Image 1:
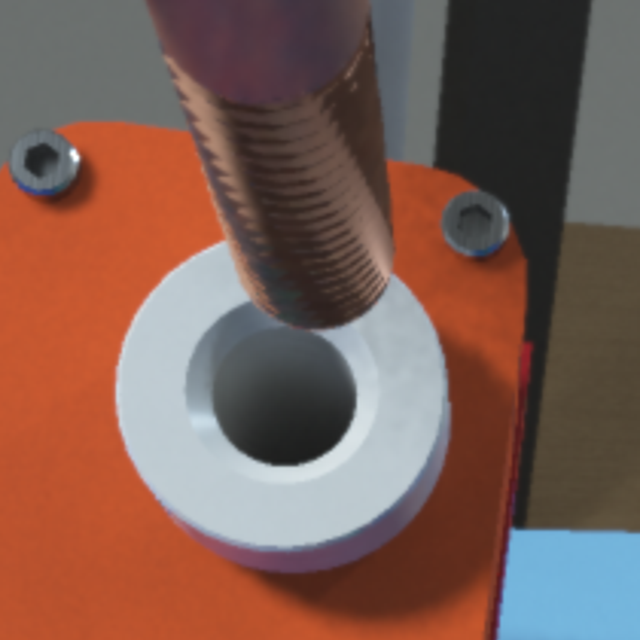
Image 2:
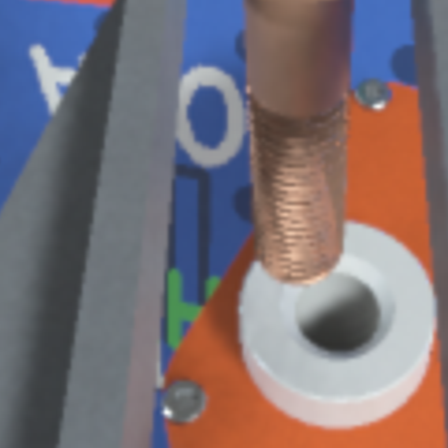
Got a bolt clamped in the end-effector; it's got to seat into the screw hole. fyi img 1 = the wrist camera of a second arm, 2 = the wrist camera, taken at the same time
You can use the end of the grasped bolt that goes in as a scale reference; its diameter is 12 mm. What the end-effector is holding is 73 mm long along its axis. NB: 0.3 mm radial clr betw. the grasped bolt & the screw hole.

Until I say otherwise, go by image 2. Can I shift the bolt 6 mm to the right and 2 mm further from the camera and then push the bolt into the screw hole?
Yes. It's already straight, so go ahead.

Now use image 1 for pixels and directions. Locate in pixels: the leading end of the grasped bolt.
(316, 257)

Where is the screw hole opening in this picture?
(282, 389)

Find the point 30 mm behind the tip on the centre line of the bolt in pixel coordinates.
(273, 58)

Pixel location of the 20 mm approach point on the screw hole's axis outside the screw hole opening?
(252, 304)

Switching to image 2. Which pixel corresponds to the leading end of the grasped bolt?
(298, 247)

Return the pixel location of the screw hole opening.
(337, 305)

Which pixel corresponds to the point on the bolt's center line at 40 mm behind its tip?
(298, 55)

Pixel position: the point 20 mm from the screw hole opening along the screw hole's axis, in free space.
(341, 232)

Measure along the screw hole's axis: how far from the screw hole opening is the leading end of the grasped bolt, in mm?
20 mm

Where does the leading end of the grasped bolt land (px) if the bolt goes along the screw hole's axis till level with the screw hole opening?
(298, 317)

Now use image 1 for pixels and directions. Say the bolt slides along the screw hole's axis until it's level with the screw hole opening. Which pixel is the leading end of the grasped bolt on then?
(337, 346)

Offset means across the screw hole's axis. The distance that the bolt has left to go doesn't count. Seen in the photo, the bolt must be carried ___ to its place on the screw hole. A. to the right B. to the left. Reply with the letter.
B

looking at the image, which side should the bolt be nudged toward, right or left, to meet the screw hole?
left
